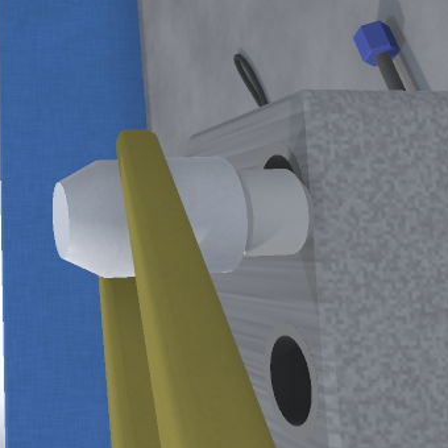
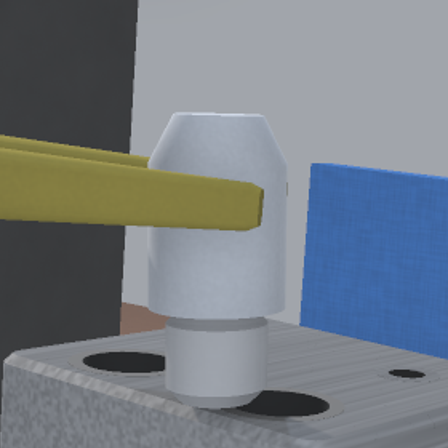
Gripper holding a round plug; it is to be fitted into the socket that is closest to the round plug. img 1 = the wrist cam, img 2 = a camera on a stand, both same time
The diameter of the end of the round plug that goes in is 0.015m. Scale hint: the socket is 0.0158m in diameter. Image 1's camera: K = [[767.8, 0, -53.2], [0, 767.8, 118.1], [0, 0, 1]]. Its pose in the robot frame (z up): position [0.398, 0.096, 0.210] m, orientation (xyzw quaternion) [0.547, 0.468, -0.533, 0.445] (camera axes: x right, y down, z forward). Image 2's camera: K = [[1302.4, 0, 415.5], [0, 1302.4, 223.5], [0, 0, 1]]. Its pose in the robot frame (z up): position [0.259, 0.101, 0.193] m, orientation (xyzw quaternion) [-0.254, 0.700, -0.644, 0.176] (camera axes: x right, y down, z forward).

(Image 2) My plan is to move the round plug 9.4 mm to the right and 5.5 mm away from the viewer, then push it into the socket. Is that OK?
Not yet. Tilt the round plug's rear end 3.1° to the right, pivoting on its leading end. Then make that move, and push it straight in.
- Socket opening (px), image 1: [277, 196]
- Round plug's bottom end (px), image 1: [298, 210]
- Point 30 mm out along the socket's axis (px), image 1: [121, 194]
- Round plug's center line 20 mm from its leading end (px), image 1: [187, 215]
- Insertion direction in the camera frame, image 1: [1.00, 0.01, 0.04]
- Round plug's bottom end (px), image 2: [216, 399]
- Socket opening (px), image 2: [278, 403]
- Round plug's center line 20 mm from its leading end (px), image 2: [217, 267]
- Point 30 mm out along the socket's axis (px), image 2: [292, 210]
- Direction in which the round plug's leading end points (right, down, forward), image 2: [-0.02, 0.99, 0.11]
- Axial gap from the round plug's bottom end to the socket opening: 1.5 mm
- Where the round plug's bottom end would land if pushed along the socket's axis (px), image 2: [215, 409]
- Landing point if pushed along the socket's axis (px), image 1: [306, 210]
